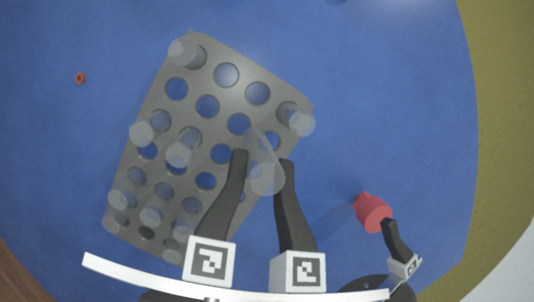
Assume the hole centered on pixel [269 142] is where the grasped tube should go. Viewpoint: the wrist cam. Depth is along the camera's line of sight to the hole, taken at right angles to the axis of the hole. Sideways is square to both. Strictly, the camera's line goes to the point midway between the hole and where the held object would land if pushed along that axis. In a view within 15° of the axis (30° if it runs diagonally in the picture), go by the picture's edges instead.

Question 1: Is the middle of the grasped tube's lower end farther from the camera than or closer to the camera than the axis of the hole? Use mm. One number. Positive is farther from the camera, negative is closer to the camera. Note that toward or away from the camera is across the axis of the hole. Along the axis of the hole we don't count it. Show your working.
Tip at (254, 137), hole at (269, 142)
Gap along the axis ≈ 8.1 mm
Pushed straight in, it lands at (253, 134)
Its miss has a component of 13.5 px closer to the camera
Scale that way ≈ 1.26 px/mm
Offset = 13.5 / 1.26 = 10.7 mm
So: -10.7
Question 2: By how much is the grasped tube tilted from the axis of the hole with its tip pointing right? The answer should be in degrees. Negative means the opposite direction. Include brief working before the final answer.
Tip at (254, 137)
50 mm back along its center line: (261, 162)
If it were straight, that would be at (261, 162)
The difference has a component of 0.0 px right
At about 1.94 px/mm, that's 0.0 / 1.94 = 0.0 mm
Its back end leans asin(0.0 / 50) = 0° that way
So: 0
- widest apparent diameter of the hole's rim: 22 px
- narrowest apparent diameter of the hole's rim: 21 px
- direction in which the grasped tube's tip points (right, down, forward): [-0.13, -0.32, 0.94]
